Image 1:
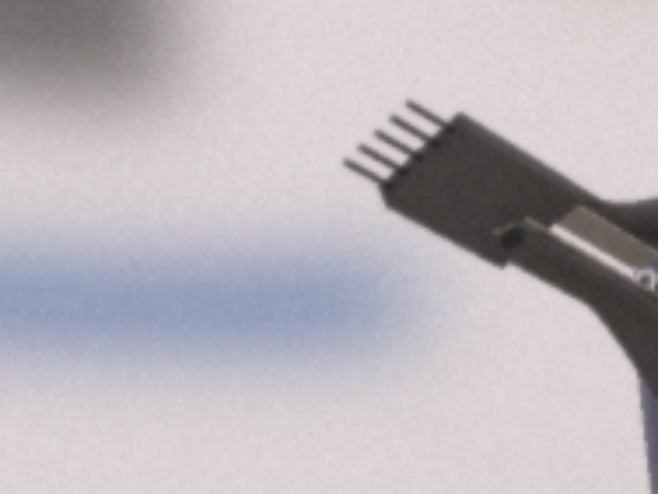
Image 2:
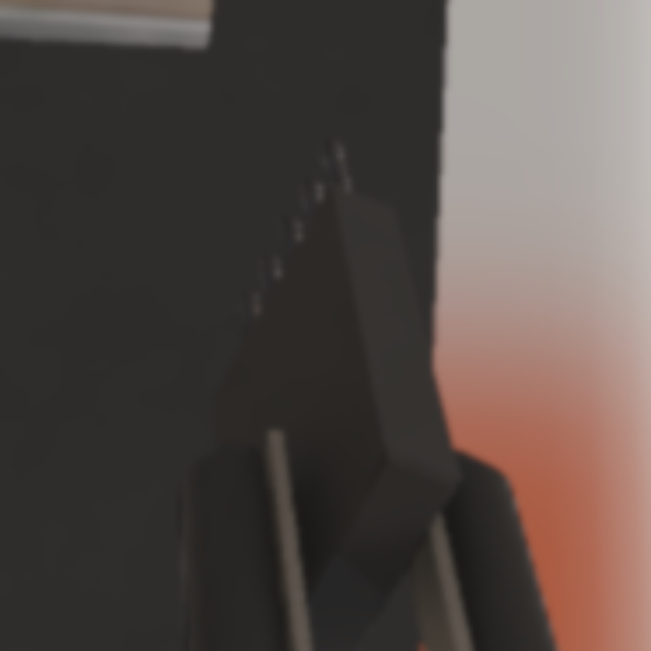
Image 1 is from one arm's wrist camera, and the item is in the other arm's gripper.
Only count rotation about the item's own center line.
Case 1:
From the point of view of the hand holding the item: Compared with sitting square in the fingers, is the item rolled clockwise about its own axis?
yes
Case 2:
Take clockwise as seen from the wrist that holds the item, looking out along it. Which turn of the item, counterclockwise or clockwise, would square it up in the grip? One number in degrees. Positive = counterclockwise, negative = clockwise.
+22
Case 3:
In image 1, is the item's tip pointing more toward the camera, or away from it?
toward
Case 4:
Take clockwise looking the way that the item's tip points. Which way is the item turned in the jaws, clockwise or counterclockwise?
clockwise
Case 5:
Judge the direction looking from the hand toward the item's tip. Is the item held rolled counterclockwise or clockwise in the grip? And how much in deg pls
22° clockwise
